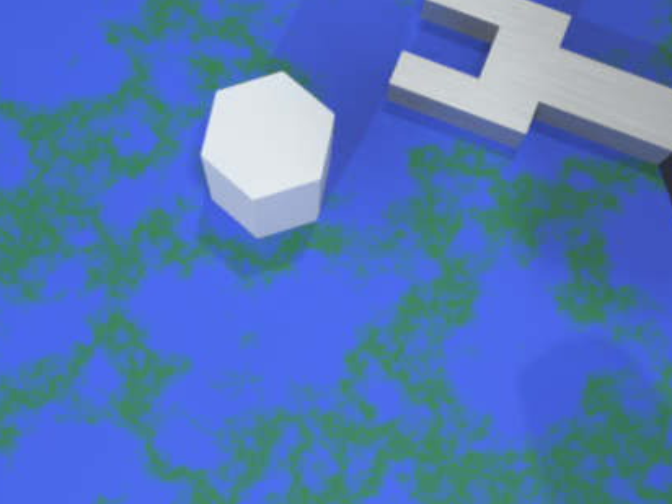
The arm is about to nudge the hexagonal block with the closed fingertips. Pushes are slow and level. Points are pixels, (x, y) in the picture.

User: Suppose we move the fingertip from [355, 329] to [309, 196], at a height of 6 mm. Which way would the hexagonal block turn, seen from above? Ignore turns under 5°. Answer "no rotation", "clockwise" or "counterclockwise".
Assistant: counterclockwise
